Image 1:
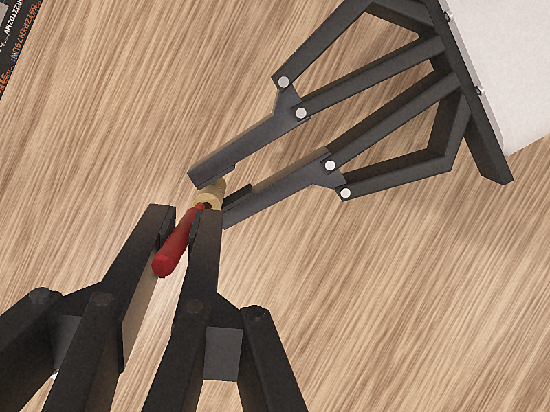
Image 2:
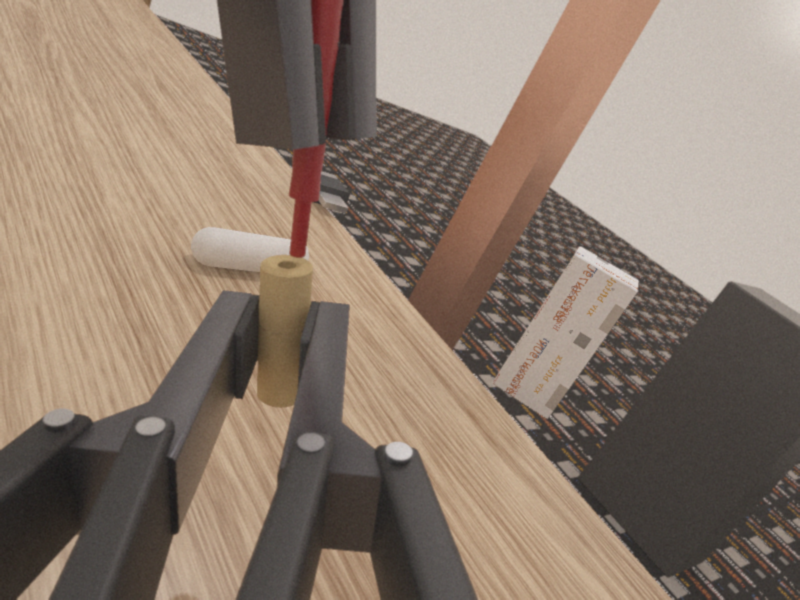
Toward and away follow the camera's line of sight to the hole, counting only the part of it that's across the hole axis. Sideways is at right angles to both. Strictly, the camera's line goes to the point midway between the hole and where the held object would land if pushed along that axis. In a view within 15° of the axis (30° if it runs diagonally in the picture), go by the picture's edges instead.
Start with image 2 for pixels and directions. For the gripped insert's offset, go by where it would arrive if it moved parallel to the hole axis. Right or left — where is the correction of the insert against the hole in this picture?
Left

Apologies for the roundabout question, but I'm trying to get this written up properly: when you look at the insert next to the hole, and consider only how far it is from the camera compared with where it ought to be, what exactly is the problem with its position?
It's too far from the camera

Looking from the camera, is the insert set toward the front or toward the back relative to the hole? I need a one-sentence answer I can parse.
It is set toward the back.

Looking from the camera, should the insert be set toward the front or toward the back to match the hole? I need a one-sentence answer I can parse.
It should be set toward the front.

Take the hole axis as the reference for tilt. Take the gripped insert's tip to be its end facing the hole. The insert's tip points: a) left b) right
a

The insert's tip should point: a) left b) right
b
